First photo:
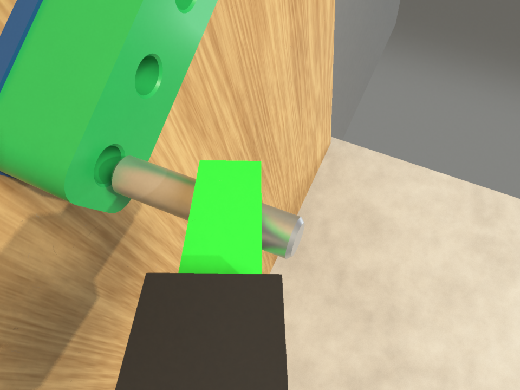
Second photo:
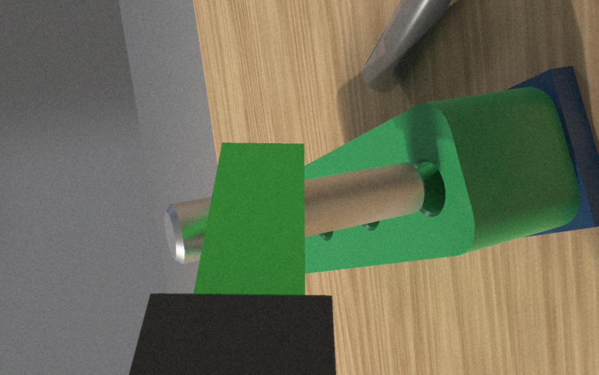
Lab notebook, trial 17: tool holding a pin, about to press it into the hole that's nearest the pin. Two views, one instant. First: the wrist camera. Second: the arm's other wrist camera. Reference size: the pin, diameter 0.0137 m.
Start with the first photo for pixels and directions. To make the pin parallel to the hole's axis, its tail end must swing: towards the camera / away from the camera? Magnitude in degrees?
Towards, 1 degree

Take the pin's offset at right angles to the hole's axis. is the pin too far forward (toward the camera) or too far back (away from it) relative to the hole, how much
too far back, 1 mm

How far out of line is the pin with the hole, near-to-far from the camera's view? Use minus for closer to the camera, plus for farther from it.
+1 mm
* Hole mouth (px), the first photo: [110, 165]
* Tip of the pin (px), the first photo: [121, 173]
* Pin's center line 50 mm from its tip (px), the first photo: [254, 223]
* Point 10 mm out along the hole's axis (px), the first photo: [134, 175]
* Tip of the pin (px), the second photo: [413, 186]
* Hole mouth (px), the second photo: [426, 188]
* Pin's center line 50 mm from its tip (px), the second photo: [233, 222]
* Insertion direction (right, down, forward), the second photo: [0.90, -0.18, 0.40]
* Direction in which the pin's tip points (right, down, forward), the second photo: [0.91, -0.17, 0.38]
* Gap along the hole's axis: 5 mm
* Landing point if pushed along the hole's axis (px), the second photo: [427, 183]
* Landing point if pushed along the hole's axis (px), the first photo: [110, 168]
